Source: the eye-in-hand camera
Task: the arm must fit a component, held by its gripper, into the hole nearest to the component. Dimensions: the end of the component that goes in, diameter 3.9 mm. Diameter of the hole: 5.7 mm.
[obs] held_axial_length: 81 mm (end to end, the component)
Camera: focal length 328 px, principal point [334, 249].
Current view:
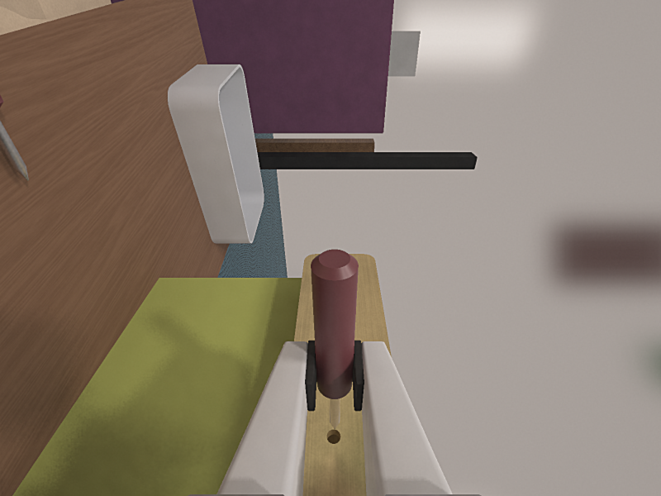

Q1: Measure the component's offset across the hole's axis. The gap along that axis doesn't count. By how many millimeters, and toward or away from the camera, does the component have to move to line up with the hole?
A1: 2 mm away from the camera.
